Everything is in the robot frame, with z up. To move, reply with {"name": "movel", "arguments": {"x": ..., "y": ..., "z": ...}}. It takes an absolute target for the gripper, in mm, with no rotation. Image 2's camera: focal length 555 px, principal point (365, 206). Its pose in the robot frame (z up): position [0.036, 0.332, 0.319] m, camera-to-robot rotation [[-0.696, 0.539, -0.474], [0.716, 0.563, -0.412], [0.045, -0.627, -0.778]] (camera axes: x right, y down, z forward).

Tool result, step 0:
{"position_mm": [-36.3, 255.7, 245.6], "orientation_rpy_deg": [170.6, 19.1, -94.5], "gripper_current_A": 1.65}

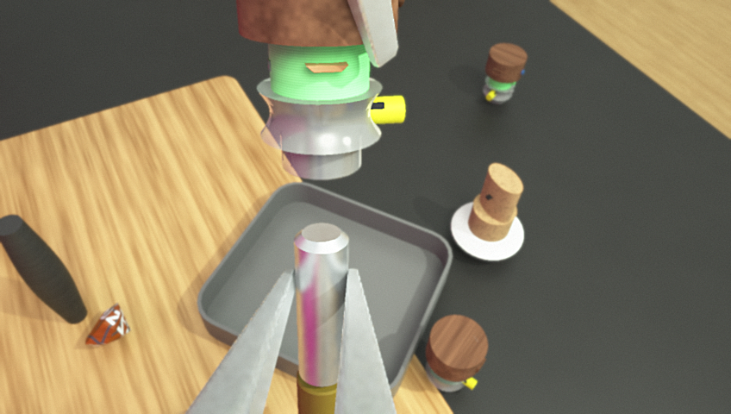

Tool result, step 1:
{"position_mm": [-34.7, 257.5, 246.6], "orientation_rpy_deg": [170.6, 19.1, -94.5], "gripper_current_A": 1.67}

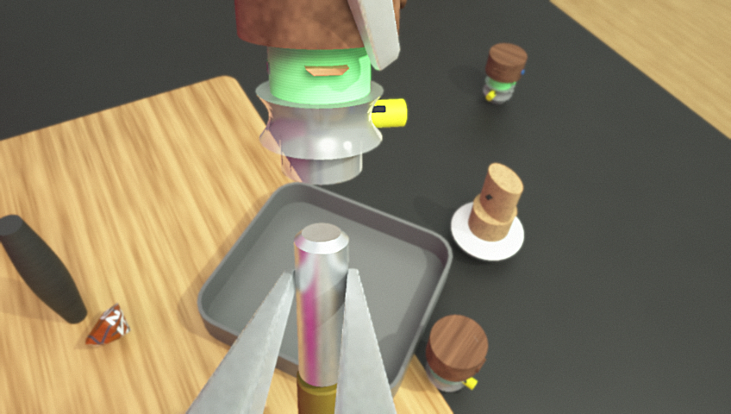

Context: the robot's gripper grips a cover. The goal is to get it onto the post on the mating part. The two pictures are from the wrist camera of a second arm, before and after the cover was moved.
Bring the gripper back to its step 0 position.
{"name": "movel", "arguments": {"x": -36.3, "y": 255.7, "z": 245.6}}
